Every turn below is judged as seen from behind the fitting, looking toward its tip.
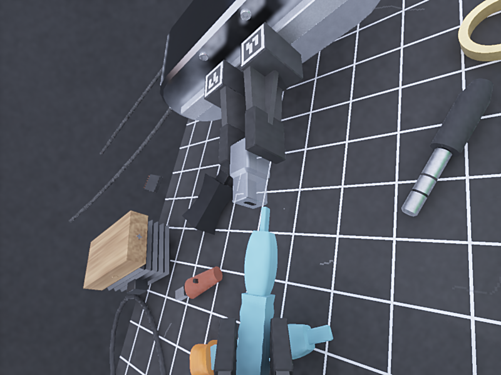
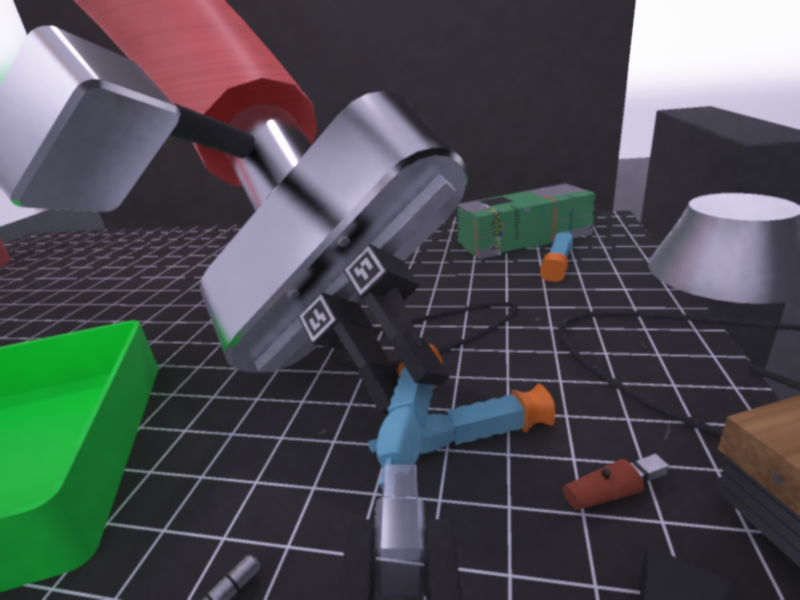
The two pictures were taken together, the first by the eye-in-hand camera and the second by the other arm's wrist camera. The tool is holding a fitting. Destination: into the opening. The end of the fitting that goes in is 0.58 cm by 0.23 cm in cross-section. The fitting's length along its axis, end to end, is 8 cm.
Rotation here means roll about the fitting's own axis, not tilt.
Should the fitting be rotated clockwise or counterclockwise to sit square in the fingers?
clockwise
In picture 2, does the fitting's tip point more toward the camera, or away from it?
toward
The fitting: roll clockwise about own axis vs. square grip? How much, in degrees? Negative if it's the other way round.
-21.8
